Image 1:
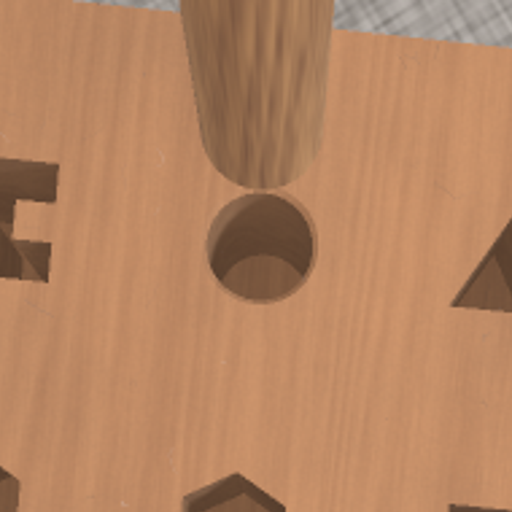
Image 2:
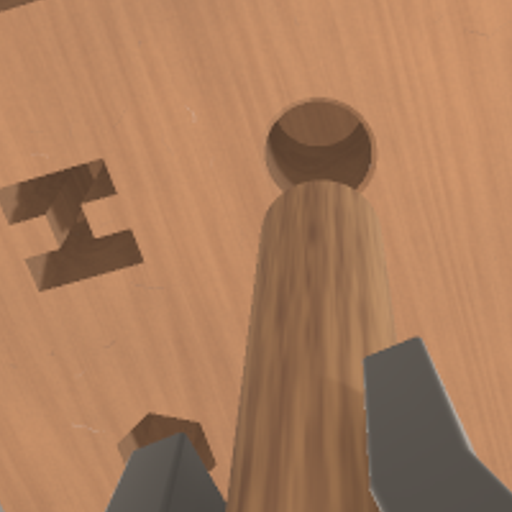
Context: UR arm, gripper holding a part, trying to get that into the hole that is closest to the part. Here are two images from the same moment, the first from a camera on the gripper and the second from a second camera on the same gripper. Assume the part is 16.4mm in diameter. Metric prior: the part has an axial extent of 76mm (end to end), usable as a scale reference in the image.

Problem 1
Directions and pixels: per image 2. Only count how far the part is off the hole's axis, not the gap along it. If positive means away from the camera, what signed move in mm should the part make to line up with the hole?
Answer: +2.0 mm
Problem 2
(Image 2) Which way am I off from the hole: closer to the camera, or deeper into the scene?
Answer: Closer to the camera.
